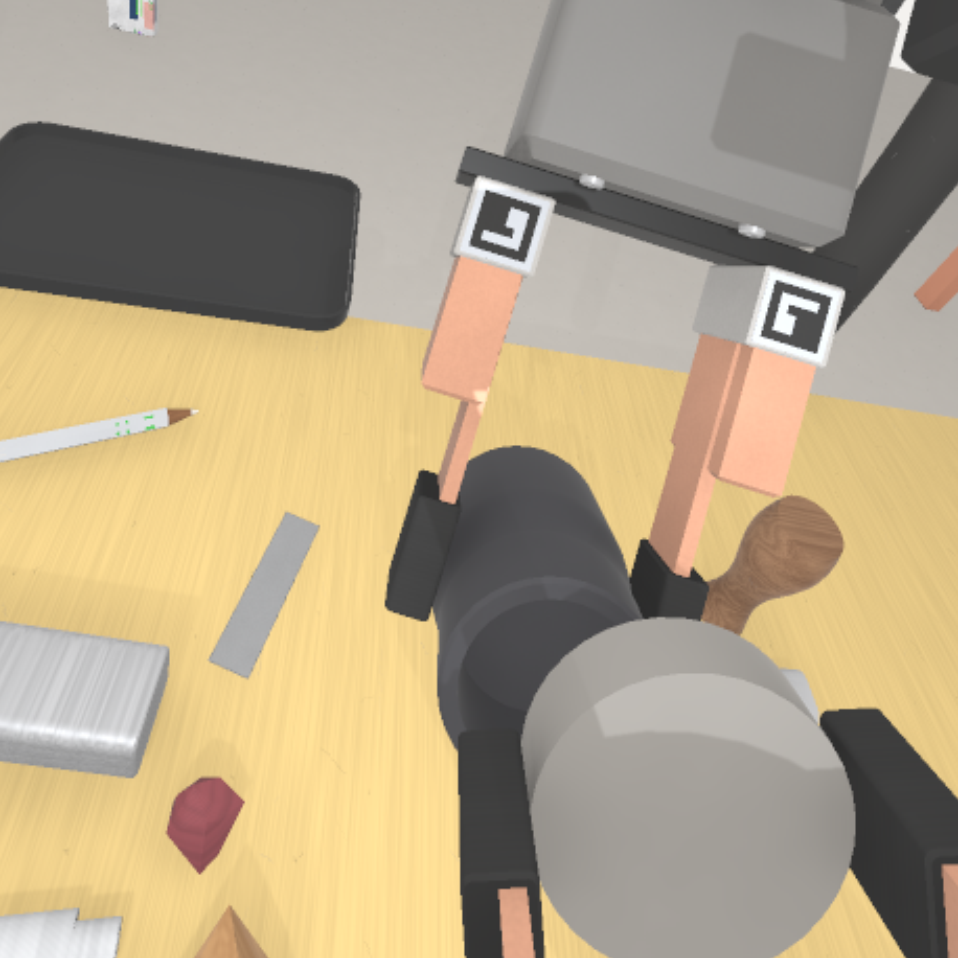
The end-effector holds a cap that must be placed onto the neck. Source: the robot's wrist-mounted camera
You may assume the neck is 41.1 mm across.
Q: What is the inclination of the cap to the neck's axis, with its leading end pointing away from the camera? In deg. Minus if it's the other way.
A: -2
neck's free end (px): (551, 692)
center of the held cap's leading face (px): (664, 754)
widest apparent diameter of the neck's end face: 220 px
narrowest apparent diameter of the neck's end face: 214 px
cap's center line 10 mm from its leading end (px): (686, 813)
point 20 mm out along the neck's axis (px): (571, 787)
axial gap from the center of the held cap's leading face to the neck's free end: 14.9 mm
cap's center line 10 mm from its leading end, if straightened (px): (686, 811)
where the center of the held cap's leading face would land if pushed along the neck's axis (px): (638, 687)
